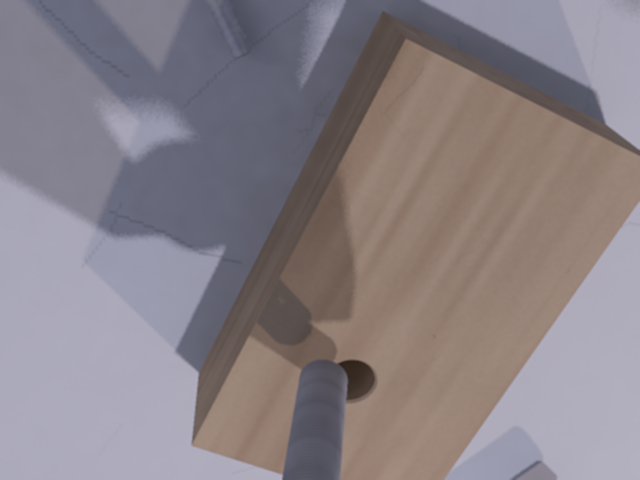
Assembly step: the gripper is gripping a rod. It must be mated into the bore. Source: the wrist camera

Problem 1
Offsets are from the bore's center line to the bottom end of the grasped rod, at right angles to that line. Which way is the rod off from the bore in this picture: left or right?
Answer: left
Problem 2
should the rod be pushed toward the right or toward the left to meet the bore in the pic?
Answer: toward the right
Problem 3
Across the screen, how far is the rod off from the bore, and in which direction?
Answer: 4.4 mm to the left
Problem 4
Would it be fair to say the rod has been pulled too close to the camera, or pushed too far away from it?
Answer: pulled
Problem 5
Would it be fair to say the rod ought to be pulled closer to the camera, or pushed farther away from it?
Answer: pushed
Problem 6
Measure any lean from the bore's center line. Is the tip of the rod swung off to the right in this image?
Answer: Yes.
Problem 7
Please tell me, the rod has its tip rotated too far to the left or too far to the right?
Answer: Too far to the right.
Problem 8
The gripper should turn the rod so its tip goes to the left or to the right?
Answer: So the tip goes to the left.
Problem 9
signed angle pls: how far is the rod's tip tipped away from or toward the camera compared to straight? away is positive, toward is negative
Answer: +3.5°
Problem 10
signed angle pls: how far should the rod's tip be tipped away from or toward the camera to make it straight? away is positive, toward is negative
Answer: -3.5°
